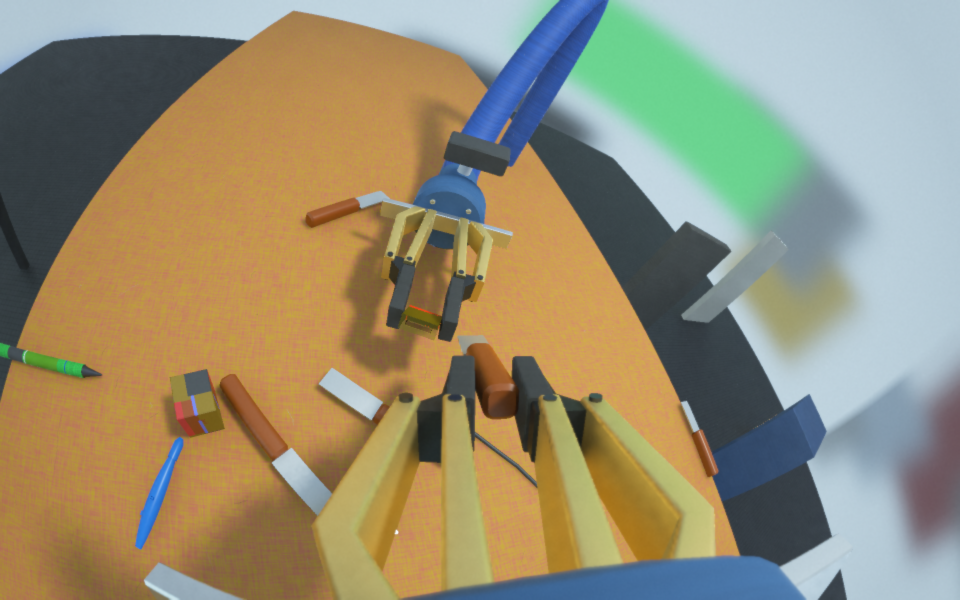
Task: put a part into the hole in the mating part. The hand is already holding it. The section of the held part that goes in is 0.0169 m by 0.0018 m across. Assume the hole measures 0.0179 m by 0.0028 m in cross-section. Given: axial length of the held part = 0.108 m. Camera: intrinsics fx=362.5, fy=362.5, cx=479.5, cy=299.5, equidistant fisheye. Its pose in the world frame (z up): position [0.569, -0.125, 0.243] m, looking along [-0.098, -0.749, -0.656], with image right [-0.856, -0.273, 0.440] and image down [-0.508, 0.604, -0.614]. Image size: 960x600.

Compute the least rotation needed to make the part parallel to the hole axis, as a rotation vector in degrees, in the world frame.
[-4, 3, -4]
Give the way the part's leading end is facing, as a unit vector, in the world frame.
[0.09, -0.78, -0.62]
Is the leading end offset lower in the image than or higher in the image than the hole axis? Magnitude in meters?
Lower, 0.0058 m
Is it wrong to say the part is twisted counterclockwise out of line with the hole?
No
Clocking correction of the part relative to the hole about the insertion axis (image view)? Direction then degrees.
CW 18.1 deg
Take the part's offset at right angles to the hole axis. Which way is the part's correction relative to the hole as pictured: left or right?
Left
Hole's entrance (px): (418, 327)
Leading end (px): (470, 336)
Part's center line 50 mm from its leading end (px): (480, 358)
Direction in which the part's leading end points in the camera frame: [-0.13, -0.14, 0.98]
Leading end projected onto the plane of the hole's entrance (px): (470, 335)
